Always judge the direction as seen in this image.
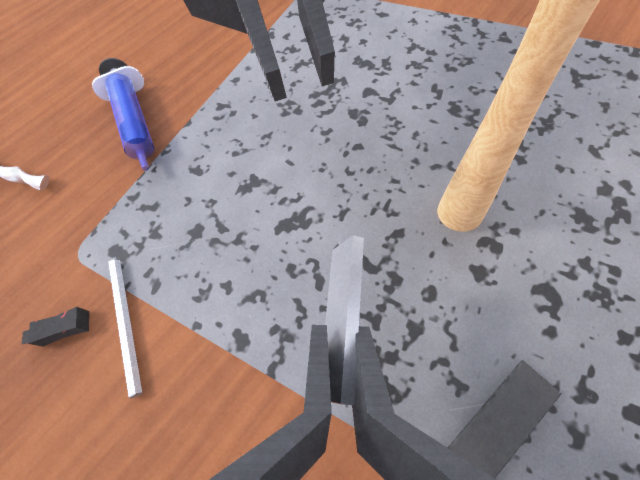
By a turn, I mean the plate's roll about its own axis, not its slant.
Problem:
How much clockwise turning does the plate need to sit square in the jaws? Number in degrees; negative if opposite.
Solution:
-19
